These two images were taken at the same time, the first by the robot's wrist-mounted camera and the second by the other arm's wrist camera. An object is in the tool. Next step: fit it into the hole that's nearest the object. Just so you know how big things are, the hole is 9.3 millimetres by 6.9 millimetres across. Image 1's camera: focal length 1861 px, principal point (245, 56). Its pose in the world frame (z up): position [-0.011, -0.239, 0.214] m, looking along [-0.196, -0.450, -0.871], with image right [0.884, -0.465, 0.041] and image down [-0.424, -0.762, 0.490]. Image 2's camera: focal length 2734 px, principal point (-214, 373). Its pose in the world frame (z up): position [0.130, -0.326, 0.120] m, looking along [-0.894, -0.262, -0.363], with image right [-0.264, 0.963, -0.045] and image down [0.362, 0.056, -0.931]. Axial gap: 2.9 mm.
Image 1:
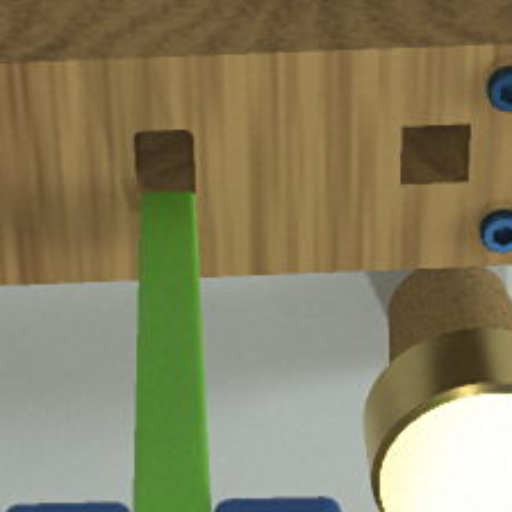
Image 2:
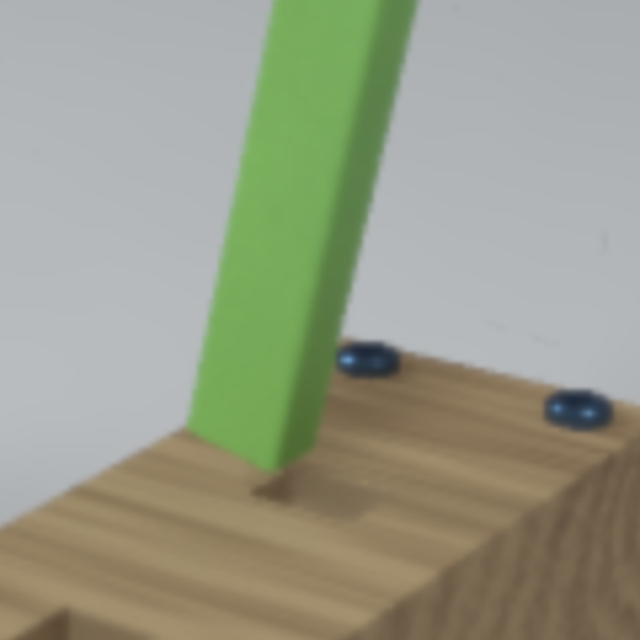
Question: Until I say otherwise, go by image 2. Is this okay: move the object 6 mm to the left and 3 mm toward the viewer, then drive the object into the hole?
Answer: Not yet. That move goes the wrong way. Tilt the object's rear end 10° to the left and 7° away from the viewer, pivoting on its leading end. Move the object 6 mm to the right and 3 mm toward the viewer. Then guide it straight in.

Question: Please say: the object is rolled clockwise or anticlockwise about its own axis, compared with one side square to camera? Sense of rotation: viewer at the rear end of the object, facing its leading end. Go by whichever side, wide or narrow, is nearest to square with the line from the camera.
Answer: clockwise
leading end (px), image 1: (168, 225)
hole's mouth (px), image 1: (164, 165)
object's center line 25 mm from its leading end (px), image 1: (169, 319)
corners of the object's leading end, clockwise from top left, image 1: (140, 191), (195, 190), (196, 260), (141, 261)
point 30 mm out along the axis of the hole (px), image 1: (165, 324)
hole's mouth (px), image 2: (321, 492)
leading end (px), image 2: (249, 440)
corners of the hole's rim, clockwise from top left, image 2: (245, 493), (293, 464), (396, 492), (349, 522)
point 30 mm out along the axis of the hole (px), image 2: (331, 120)
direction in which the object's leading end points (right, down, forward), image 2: [-0.10, 0.86, 0.49]
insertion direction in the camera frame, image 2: [0.05, 0.93, 0.36]
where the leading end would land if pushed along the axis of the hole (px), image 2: (248, 474)
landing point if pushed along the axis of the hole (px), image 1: (168, 211)
